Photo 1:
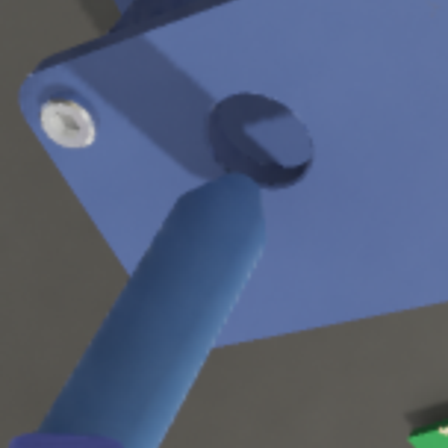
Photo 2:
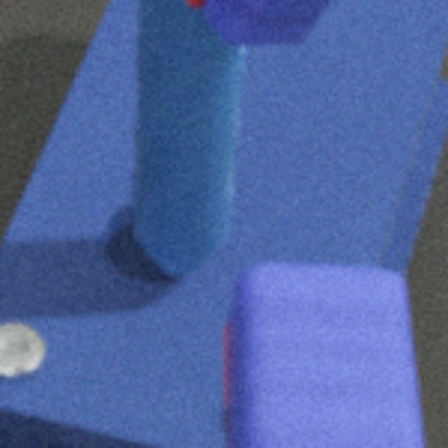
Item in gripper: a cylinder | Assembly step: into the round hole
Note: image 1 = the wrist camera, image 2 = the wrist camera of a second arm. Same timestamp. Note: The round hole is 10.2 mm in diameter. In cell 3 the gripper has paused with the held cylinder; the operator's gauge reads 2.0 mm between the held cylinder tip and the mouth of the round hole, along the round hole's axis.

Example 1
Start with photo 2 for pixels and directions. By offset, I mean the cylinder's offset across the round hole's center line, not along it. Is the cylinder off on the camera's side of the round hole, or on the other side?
the camera's side
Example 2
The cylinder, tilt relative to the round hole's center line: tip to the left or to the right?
Left
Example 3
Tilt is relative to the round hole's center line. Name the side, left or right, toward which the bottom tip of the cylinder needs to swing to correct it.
right
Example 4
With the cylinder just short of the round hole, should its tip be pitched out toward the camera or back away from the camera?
Out toward the camera
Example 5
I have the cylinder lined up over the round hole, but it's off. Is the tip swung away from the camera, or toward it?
Away from the camera.
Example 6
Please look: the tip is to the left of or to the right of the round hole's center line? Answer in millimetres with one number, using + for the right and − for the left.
2.2
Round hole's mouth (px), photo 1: (257, 141)
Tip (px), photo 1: (240, 190)
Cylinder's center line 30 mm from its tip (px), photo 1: (110, 417)
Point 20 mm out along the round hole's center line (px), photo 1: (172, 274)
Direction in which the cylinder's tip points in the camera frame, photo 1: [0.45, -0.61, 0.65]
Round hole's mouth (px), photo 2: (154, 237)
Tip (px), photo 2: (178, 257)
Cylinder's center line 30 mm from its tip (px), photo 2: (191, 47)
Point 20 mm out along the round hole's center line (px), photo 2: (152, 98)
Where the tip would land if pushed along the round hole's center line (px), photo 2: (178, 270)
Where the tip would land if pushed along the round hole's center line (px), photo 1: (247, 178)
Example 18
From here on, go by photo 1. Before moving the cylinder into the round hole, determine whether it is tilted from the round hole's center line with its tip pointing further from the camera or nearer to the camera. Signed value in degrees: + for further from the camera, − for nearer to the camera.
-2
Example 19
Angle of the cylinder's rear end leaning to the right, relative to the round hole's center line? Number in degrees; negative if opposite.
2
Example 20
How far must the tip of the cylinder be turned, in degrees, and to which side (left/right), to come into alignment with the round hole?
2 degrees, right
